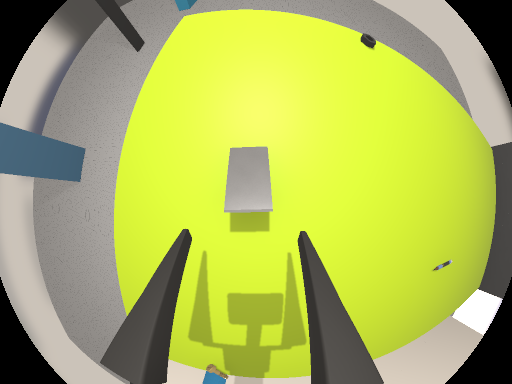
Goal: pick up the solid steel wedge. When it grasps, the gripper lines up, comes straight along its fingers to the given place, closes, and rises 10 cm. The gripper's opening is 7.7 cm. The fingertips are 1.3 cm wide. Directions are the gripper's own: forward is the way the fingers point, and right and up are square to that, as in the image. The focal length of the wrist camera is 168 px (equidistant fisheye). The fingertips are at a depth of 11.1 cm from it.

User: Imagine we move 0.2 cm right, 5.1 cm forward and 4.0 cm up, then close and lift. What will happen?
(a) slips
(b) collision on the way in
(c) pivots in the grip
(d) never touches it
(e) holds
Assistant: d

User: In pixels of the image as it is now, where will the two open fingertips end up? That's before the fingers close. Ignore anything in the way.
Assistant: [200, 151] and [296, 150]
